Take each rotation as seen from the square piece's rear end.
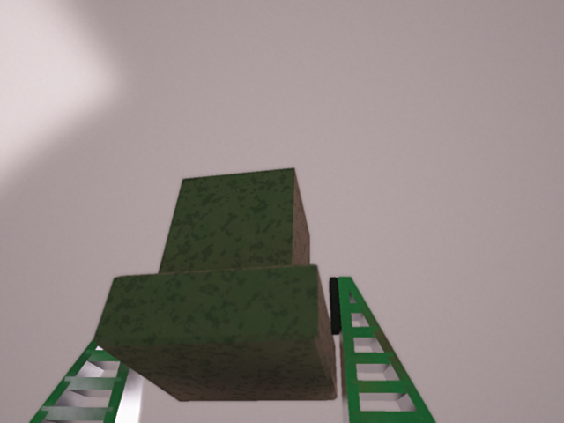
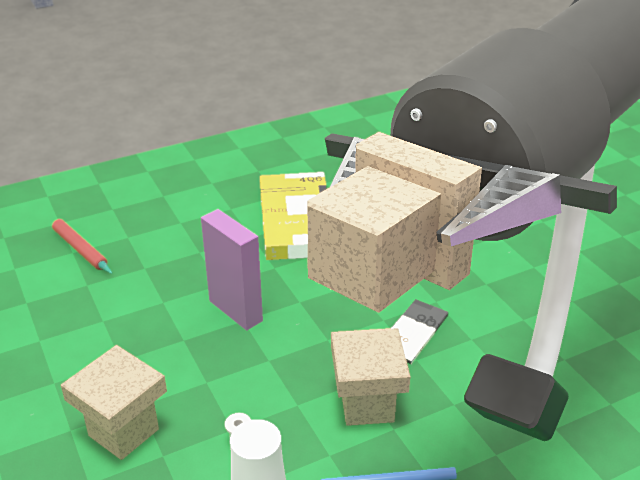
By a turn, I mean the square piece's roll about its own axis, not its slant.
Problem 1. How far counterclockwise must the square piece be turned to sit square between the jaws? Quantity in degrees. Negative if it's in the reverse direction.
-8.9
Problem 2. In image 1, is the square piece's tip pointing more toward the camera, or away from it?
Away
